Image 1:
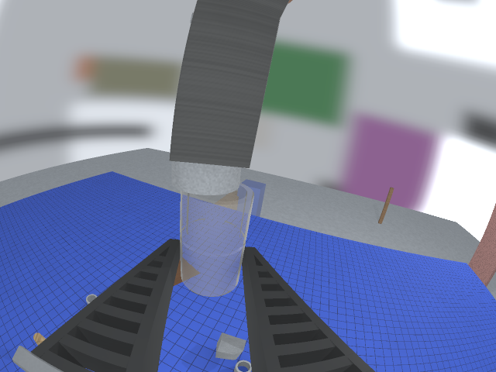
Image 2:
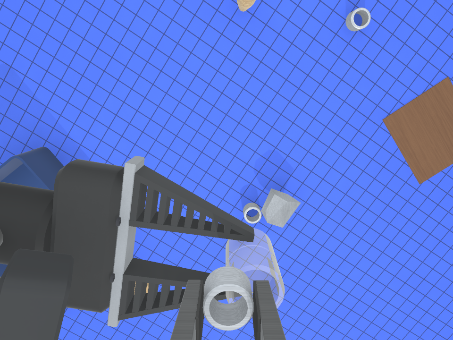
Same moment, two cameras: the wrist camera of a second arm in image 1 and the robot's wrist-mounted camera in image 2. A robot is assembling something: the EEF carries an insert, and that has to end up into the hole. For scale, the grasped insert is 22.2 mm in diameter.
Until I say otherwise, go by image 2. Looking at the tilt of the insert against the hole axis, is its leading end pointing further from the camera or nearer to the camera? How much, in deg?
2° further
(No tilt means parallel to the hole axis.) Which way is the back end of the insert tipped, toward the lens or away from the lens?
Toward the lens
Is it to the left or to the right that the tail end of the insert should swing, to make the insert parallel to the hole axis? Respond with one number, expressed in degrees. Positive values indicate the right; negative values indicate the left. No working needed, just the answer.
-1
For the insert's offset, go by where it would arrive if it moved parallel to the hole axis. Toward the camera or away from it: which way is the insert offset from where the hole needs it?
Toward
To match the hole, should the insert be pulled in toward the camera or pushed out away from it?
Pushed out
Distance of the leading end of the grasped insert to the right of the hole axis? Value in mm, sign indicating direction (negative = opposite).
-13.4
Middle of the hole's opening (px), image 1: [217, 188]
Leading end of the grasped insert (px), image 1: [205, 182]
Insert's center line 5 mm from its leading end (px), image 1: [206, 167]
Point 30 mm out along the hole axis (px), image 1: [227, 113]
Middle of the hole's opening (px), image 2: [255, 291]
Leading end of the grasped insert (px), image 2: [227, 287]
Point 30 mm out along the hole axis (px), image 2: [261, 331]
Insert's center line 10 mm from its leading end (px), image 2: [228, 299]
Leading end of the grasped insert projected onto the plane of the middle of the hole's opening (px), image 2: [227, 279]
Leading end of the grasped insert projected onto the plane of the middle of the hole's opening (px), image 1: [203, 202]
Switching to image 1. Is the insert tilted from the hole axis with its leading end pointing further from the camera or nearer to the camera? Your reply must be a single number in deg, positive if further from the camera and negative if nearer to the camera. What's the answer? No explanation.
-1
